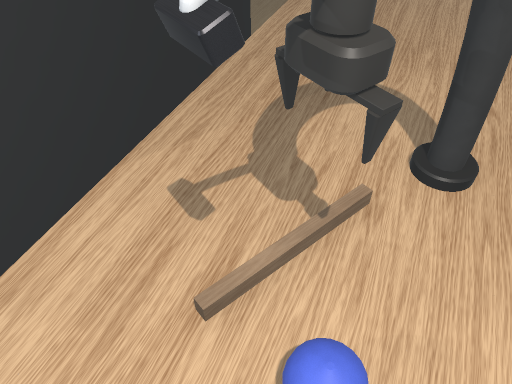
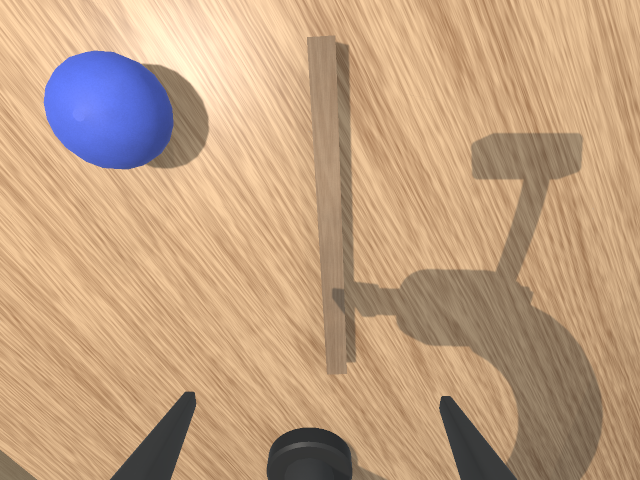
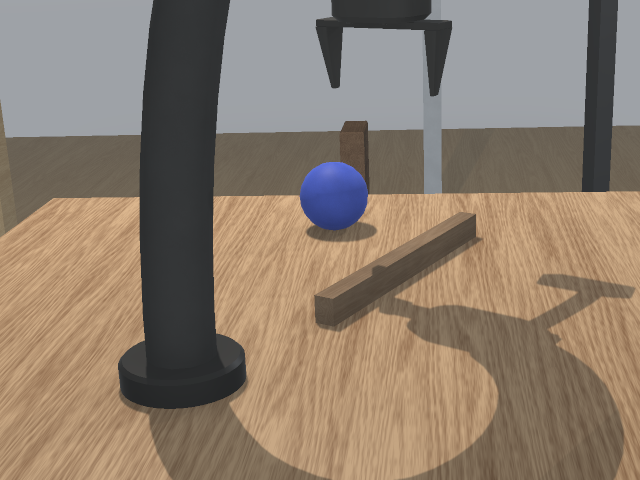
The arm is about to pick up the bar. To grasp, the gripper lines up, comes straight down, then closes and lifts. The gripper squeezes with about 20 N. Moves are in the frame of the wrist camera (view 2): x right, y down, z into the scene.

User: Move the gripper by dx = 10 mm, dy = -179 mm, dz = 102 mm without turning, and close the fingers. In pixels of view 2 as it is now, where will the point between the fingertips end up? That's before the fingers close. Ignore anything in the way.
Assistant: (333, 70)

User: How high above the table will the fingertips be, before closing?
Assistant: 10 mm

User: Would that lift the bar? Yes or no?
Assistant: Yes
